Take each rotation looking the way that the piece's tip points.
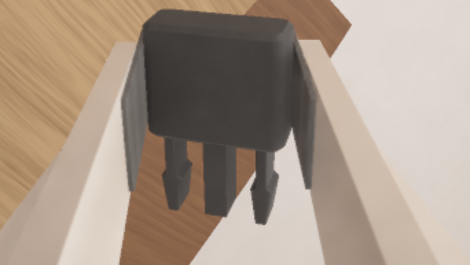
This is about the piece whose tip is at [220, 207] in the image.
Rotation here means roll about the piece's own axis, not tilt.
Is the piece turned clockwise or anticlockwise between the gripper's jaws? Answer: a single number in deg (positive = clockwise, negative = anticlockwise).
17

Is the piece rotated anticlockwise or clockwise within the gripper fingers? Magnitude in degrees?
17° clockwise
